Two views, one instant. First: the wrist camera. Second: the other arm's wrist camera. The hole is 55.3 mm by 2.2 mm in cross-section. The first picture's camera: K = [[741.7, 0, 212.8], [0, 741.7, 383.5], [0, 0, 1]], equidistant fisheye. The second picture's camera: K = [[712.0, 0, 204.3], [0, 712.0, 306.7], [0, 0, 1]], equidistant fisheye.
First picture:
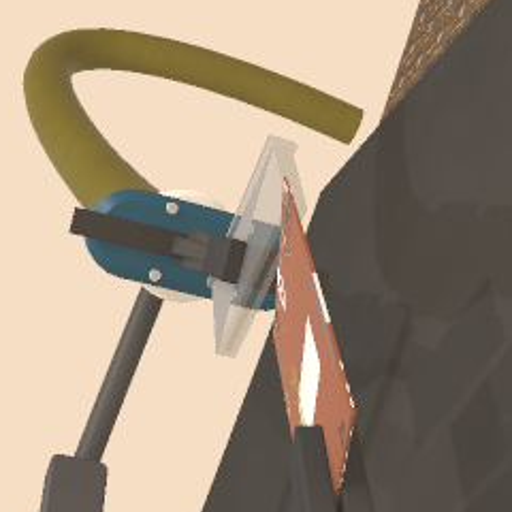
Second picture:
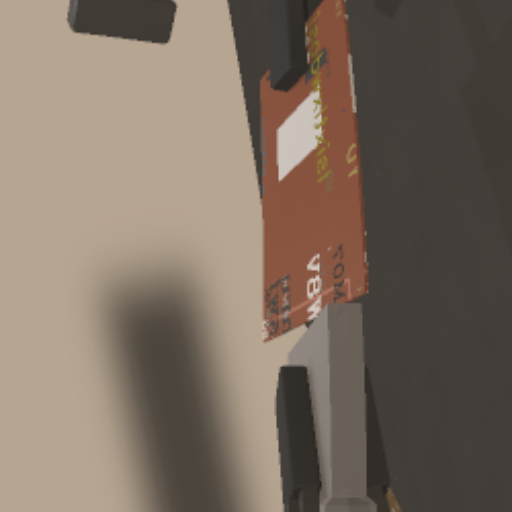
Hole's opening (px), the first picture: (258, 286)
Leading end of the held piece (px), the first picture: (279, 261)
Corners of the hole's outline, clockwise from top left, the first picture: (290, 211), (297, 213), (231, 352), (224, 350)
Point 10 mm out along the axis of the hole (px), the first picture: (261, 307)
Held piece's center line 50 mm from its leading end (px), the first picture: (307, 383)
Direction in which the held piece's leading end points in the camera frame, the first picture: [-0.06, -0.69, 0.72]
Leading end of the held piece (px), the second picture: (309, 321)
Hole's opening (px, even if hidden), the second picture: (318, 333)
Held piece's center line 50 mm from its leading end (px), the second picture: (303, 140)
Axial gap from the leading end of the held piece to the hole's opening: 0.006 m
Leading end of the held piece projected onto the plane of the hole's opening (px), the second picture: (310, 344)
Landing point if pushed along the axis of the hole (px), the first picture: (277, 249)
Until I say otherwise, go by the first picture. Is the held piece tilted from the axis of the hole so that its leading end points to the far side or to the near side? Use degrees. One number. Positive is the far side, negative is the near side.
2
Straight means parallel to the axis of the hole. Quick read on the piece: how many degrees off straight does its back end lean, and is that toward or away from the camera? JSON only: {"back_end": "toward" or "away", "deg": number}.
{"back_end": "toward", "deg": 2}
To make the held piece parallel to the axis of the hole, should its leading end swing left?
No
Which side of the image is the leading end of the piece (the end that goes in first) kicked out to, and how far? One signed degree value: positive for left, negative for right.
2°
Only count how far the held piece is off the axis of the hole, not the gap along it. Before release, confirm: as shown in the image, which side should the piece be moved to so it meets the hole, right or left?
Left
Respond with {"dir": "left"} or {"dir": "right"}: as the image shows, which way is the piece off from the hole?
{"dir": "right"}
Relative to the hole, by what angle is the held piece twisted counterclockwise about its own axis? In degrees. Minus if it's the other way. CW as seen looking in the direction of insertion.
19
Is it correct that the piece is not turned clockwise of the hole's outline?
Yes
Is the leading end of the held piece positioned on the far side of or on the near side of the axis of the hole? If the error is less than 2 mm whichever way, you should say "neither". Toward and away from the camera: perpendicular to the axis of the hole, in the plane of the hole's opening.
Near side
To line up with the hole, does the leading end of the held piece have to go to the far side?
Yes
